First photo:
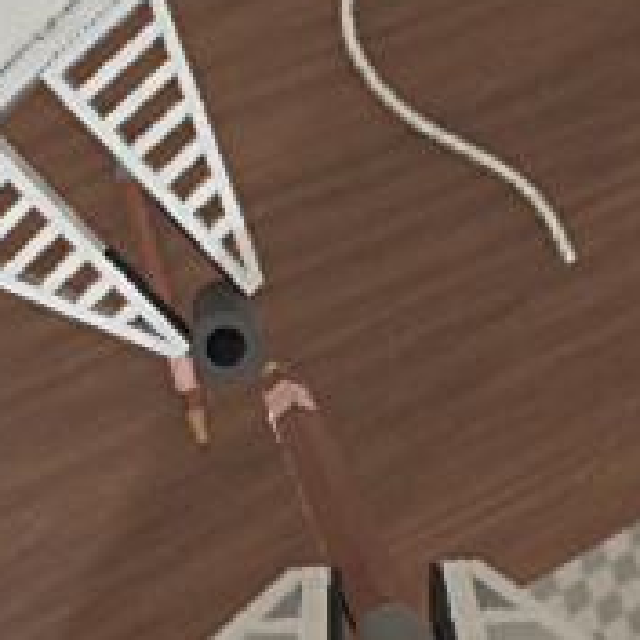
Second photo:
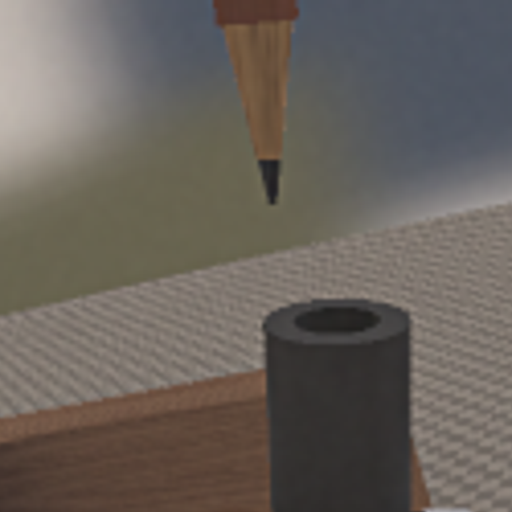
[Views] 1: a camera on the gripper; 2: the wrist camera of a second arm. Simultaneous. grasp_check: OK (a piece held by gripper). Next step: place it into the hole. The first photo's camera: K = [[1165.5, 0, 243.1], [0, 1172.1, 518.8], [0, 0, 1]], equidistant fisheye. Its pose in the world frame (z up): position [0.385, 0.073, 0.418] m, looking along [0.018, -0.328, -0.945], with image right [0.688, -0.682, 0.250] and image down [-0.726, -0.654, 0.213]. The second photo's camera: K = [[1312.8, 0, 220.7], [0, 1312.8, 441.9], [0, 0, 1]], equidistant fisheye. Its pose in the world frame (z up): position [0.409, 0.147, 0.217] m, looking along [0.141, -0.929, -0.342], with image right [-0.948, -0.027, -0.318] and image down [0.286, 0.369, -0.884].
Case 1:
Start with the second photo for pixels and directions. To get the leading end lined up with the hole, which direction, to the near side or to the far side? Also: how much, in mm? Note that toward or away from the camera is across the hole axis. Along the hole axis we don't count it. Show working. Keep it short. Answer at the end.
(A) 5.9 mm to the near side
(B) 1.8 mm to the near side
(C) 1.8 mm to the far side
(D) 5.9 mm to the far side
The second photo: leading end at (272, 203), hole at (337, 320)
The first photo: leading end at (268, 361), hole at (225, 347)
Let g be the gap along the axis, d the offset away from the second photo's camera, and s the offset to the right in the second photo
s ≈ -6.1 mm
In the second photo it looks 12.3 mm out along the axis: 0.95 g + 0.31 d + 0.01 s = 12.3
In the first photo it looks 3.6 mm out along the axis: 0.24 g + 0.77 d + 0.59 s = 3.6
Solving: g = 11.1 mm, d = 5.9 mm
Final answer: A

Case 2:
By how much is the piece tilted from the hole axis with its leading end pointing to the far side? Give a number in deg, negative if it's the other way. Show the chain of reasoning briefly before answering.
If it were straight, the piece would be seen about 77° from end-on
It's seen about 80° from end-on
Its back end leans 80 - 77 = 3° to the far side, so its leading end points to the near side
Final answer: -3

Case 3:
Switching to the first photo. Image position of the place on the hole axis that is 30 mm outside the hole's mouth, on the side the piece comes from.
(228, 385)

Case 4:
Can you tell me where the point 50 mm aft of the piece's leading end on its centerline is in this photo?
(305, 442)

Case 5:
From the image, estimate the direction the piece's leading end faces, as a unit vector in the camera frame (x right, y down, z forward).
[-0.10, -0.39, 0.92]

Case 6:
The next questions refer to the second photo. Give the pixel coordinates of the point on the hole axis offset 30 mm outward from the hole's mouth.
(327, 23)

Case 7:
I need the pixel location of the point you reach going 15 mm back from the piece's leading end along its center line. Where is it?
(260, 59)

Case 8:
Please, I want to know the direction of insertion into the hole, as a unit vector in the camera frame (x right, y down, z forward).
[0.06, 0.92, 0.40]

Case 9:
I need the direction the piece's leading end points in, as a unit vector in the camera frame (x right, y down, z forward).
[0.09, 0.93, 0.35]

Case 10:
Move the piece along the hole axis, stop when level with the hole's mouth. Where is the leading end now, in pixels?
(277, 304)

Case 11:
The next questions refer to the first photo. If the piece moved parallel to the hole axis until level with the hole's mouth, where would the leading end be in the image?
(265, 348)

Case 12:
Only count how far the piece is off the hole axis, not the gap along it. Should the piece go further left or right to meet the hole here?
left

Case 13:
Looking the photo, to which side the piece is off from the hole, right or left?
Right
